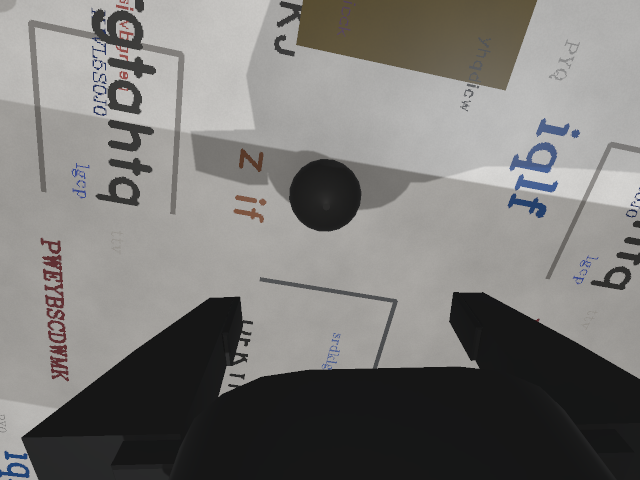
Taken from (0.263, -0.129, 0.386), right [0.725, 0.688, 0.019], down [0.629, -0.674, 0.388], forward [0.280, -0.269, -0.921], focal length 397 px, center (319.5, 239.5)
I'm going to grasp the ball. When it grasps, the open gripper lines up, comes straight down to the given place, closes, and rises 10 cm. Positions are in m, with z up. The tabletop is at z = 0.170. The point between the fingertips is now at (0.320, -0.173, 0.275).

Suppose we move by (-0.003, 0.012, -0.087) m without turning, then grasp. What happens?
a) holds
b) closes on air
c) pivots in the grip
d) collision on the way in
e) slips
a
